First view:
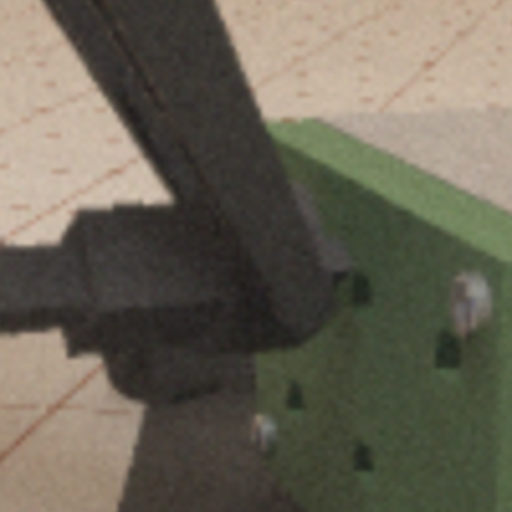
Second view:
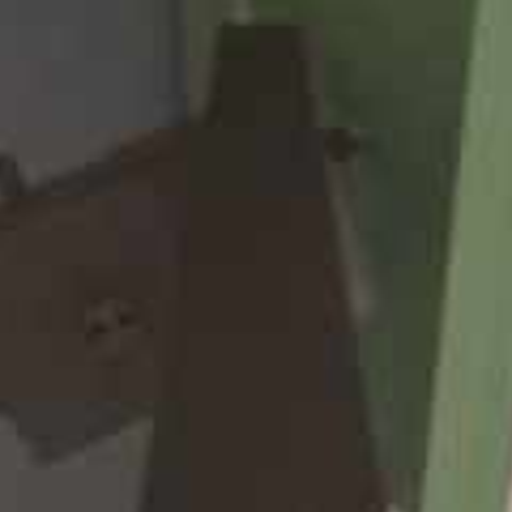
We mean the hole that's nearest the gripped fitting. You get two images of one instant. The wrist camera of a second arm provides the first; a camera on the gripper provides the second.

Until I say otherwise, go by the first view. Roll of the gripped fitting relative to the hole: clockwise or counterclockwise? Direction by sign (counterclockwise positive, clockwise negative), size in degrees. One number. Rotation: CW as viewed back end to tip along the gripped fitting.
31.9

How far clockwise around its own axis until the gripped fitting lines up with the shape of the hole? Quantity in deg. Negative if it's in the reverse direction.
31.9
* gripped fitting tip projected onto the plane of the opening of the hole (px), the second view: (384,165)

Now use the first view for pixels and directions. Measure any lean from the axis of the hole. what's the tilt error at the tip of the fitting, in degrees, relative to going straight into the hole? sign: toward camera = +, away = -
-6.2°

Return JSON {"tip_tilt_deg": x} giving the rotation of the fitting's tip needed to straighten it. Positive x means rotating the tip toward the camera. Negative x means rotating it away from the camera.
{"tip_tilt_deg": 6.2}
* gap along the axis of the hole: 2 mm
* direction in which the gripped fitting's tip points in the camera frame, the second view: [0.88, -0.38, 0.28]
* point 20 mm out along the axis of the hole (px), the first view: (191,308)
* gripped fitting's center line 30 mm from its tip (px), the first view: (86,284)
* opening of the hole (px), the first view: (361,295)
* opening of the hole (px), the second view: (362,171)
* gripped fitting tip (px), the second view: (367,171)

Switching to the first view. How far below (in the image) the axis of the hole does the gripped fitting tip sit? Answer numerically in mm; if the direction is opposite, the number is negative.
-4

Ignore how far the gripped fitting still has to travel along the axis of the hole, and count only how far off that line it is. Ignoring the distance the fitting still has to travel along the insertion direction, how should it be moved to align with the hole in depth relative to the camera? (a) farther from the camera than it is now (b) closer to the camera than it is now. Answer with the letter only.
b

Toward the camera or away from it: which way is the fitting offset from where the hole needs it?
Away
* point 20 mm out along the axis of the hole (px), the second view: (131,252)
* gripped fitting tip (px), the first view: (339,263)
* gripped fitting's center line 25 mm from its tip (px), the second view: (67,307)
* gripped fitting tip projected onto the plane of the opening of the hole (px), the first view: (352,262)

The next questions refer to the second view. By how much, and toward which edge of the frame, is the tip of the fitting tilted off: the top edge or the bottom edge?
4.8° toward the top edge
